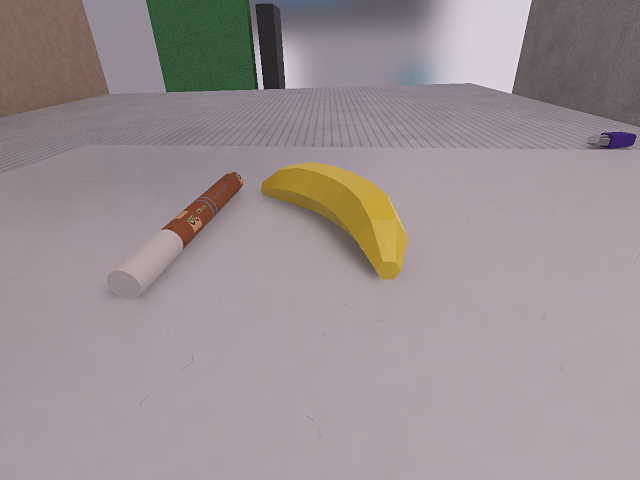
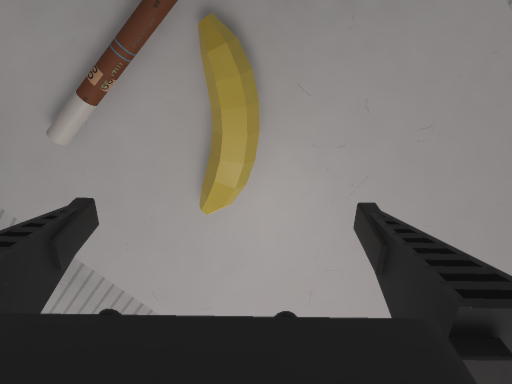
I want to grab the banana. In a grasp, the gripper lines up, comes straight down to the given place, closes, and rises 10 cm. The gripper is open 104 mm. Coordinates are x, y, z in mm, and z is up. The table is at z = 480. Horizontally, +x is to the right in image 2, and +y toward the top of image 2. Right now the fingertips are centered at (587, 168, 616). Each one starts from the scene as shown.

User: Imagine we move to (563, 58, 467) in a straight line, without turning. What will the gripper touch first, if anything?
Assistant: The table

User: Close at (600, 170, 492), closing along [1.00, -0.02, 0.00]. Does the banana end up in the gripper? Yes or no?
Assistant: Yes

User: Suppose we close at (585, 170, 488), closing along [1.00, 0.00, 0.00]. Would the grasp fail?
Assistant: No

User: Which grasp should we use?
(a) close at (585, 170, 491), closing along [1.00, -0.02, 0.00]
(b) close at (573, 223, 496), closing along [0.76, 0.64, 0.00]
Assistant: (a)

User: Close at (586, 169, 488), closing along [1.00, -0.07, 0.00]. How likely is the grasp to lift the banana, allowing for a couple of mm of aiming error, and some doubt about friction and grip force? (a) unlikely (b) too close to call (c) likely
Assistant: c

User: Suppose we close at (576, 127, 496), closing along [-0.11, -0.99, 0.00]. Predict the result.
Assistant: A finger hits the banana on the way in.

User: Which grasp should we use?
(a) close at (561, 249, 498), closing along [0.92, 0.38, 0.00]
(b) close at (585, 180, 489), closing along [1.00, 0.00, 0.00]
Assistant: (b)
